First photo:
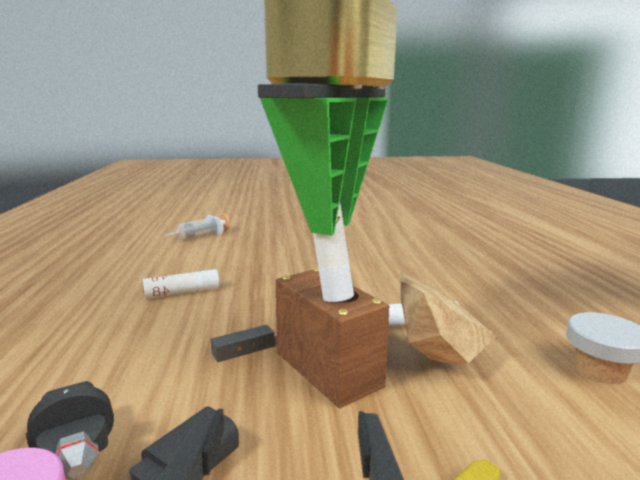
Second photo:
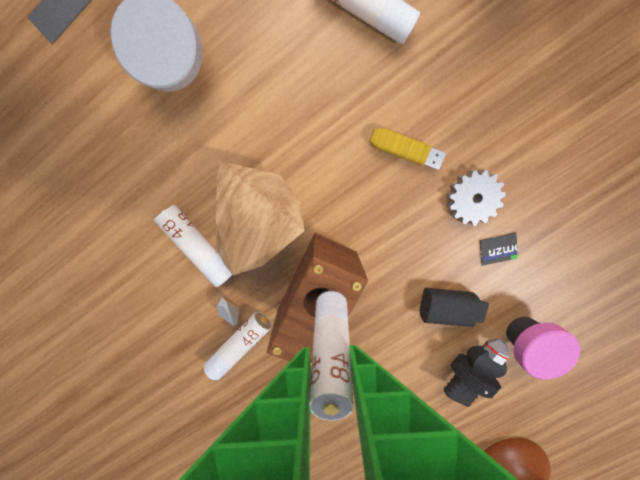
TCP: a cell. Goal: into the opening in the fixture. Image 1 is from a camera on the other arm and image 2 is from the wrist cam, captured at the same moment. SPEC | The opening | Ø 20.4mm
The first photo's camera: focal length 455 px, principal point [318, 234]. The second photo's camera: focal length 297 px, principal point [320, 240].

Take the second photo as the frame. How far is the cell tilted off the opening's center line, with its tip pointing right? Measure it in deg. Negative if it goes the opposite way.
3.3
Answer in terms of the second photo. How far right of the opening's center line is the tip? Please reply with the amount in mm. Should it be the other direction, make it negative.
6.8
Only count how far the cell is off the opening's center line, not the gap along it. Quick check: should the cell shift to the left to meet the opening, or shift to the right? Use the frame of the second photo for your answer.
It should shift to the left.
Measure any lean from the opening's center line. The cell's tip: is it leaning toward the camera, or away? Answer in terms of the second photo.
toward
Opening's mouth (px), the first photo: [342, 295]
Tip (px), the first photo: [338, 297]
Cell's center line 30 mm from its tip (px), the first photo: [331, 248]
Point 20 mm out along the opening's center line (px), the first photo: [343, 265]
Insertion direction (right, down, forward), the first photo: [0.00, 0.96, 0.29]
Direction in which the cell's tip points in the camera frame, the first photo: [0.15, 0.98, 0.15]
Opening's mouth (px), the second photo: [320, 303]
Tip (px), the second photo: [331, 303]
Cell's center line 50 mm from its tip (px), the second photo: [331, 375]
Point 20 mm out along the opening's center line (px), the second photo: [320, 320]
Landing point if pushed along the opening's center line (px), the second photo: [331, 301]
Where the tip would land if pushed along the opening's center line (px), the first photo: [338, 299]
